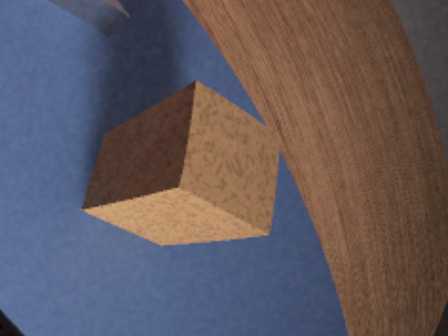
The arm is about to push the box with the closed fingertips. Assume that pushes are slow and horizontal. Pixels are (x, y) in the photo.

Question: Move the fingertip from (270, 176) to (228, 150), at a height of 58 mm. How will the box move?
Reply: It slides, and turns counterclockwise by about 20° (seen from above).
